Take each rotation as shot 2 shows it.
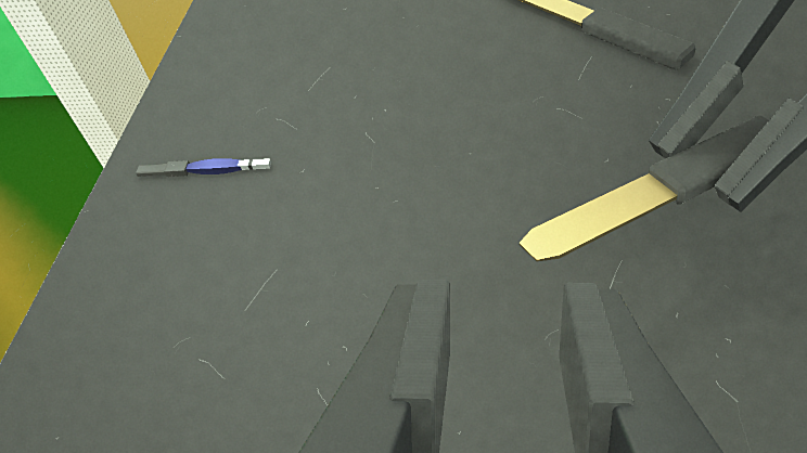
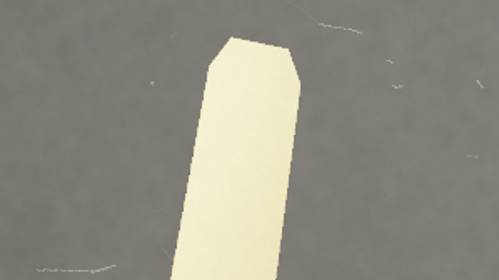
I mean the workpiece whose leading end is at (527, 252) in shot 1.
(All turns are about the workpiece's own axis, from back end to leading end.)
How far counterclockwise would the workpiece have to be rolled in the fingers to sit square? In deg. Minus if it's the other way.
6

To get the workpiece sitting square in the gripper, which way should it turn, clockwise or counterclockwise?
Counterclockwise
